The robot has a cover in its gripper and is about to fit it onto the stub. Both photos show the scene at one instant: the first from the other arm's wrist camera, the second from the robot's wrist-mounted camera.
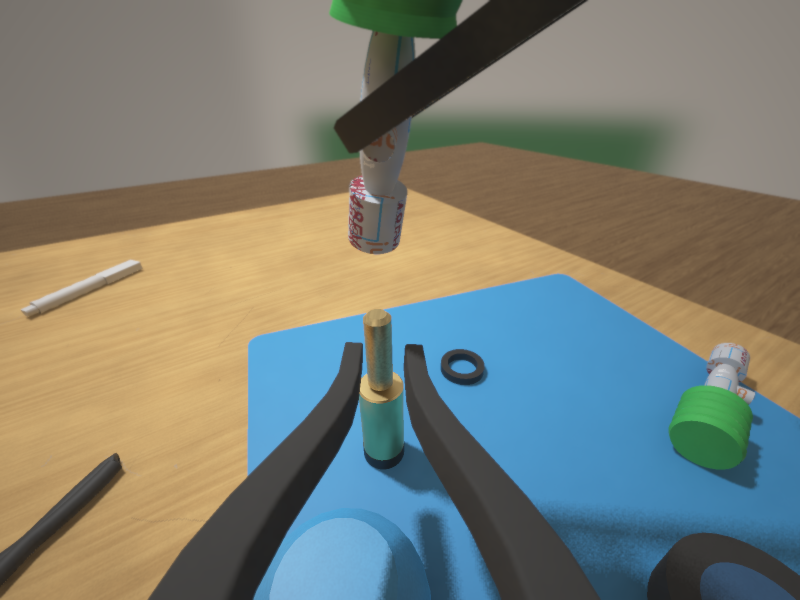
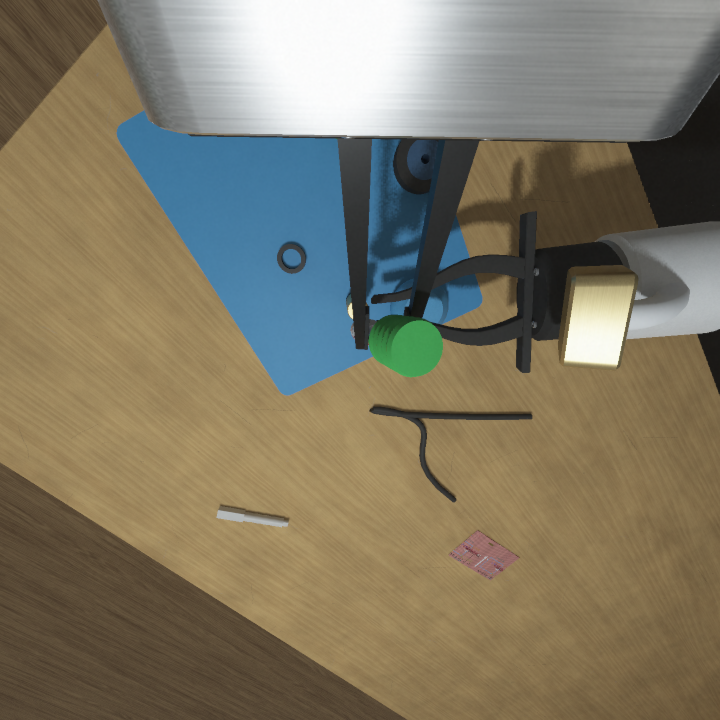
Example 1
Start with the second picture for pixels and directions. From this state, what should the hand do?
Swing the cover's rear end 12.5° left and 9.0° toward the bottom of the picture, pivoting on its leading end. Move the cover 1.5 mm right. Then push it straight on.

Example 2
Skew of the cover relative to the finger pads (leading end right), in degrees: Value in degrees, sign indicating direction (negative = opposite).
-15.9
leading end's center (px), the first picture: x=374, y=238
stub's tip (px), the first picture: x=377, y=314
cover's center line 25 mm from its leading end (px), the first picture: x=382, y=155
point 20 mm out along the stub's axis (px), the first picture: x=374, y=259
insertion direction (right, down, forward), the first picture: [0.01, 0.84, 0.54]
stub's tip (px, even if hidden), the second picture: x=361, y=320
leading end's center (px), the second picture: x=362, y=329
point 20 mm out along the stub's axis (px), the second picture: x=363, y=327
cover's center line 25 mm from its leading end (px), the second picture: x=375, y=334
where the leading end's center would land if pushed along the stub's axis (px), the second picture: x=359, y=320
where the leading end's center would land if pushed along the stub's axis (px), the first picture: x=377, y=311
